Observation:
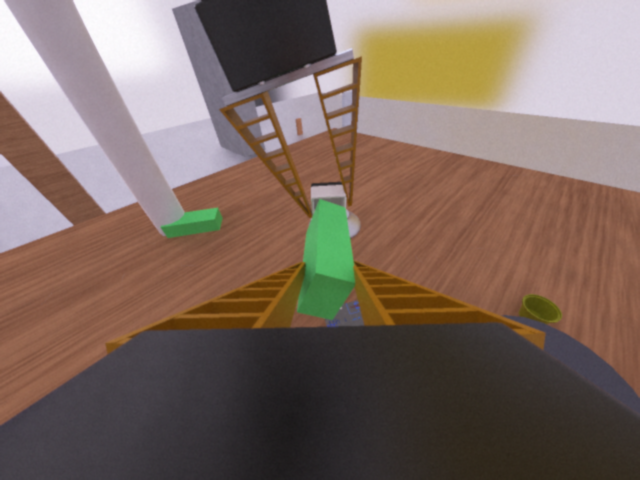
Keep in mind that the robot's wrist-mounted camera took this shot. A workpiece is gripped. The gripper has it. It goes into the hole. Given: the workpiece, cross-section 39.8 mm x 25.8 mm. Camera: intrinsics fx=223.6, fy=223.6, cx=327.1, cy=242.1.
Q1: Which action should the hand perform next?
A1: Tilt the workpiece's tail end 4° right, pivoting on its tip. Roll it 22° counterclockwise, as seen from its tail end. Shift the workpiece 4.4 mm right and 5.6 mm away from the camera. Then guide it straight in.
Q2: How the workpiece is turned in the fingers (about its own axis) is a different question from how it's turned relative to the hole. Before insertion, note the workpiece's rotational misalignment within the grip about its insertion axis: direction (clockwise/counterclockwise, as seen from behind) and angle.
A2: Clockwise, 22°
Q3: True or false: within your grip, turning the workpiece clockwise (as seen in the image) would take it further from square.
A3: True
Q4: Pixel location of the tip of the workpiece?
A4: (325, 220)
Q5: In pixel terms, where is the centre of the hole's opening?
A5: (329, 218)
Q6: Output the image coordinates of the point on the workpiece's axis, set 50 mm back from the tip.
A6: (325, 253)
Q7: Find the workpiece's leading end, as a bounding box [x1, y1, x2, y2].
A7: [306, 198, 345, 239]
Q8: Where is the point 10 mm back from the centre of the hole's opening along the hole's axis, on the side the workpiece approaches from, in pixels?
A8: (330, 223)
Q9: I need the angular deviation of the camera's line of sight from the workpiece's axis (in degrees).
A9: 32°
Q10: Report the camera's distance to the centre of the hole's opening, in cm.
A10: 23.2 cm
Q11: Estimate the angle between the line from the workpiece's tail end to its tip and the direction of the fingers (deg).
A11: 28°
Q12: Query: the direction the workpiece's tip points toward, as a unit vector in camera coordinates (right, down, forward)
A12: [-0.01, -0.61, 0.80]
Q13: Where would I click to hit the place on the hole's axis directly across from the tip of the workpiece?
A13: (330, 224)
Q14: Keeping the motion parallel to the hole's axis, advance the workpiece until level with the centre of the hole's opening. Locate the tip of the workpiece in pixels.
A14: (324, 214)
